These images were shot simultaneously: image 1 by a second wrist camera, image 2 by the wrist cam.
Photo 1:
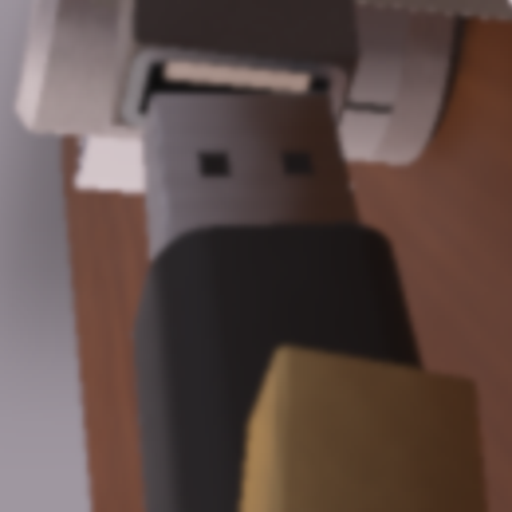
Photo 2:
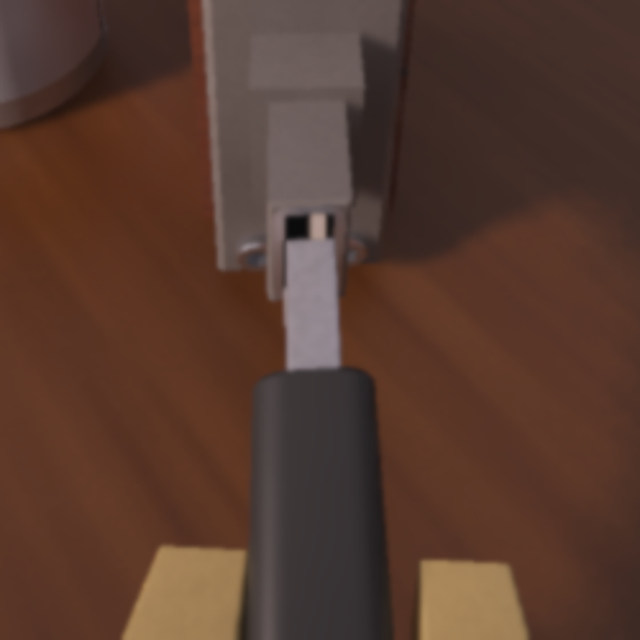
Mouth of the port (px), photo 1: (235, 96)
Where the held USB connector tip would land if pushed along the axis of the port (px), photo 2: (309, 254)
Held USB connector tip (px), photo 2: (309, 270)
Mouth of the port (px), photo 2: (308, 254)

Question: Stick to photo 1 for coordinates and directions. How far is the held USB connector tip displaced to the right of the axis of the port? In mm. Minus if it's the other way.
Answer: 0.1
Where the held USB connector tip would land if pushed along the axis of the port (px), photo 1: (236, 95)
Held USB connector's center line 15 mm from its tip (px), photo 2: (313, 439)
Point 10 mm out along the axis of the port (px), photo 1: (237, 226)

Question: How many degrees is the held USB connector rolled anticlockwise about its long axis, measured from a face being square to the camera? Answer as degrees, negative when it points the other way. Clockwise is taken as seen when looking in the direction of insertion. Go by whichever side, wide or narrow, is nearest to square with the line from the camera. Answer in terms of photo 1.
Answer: -18.4
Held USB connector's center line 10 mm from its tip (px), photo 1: (258, 252)
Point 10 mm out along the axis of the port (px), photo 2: (311, 351)
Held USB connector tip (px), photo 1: (236, 116)
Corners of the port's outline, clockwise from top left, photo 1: (150, 58), (333, 77), (317, 131), (136, 114)
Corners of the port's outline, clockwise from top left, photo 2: (283, 214), (335, 212), (331, 290), (283, 293)
